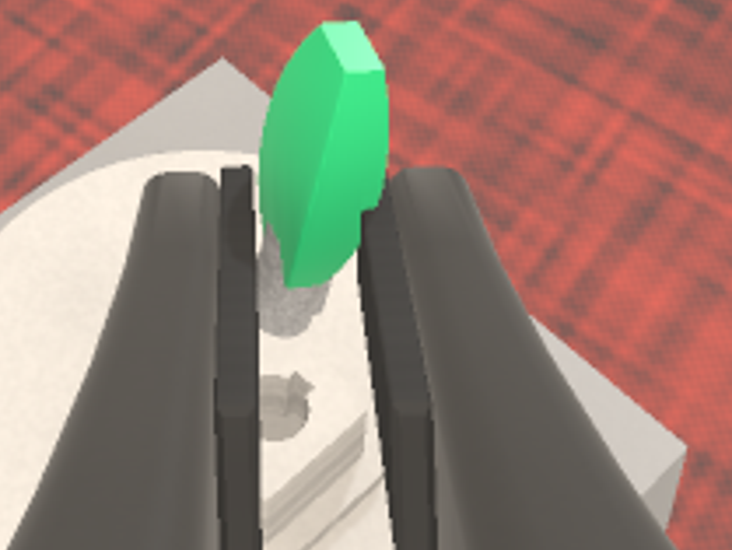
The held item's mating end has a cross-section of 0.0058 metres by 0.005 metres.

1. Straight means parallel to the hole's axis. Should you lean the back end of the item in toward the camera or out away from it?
toward

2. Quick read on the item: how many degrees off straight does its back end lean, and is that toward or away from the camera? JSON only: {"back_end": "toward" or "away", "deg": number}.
{"back_end": "away", "deg": 9}

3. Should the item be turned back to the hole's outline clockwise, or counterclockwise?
counterclockwise

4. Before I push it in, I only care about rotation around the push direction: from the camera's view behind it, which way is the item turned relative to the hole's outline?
Clockwise

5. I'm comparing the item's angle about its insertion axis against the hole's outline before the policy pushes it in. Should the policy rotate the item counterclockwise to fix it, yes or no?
Yes.

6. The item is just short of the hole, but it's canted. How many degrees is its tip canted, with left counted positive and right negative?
+9°
